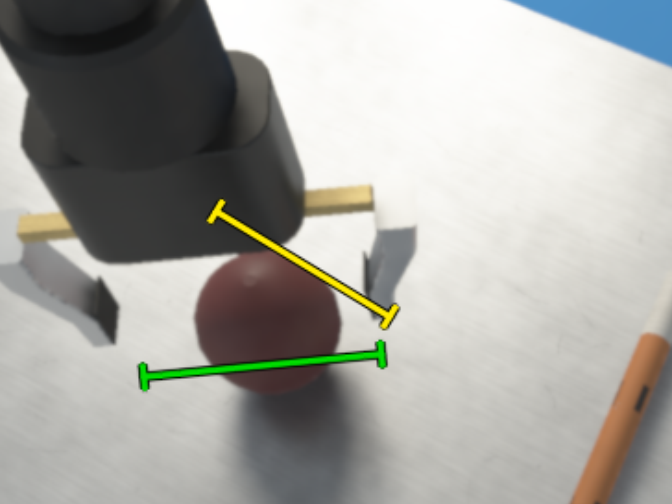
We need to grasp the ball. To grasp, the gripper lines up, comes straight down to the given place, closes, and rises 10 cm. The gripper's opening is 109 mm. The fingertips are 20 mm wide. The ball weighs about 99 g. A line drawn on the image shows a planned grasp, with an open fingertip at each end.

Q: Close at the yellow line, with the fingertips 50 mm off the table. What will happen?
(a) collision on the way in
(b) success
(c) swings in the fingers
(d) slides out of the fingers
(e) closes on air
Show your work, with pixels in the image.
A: Open fingertips: [216, 211] and [389, 316]
Way in: clear.
The fingers overlap it by 12 mm from their tips.
They meet a corner or a slope.
That's too steep for friction to hold.
Answer: d
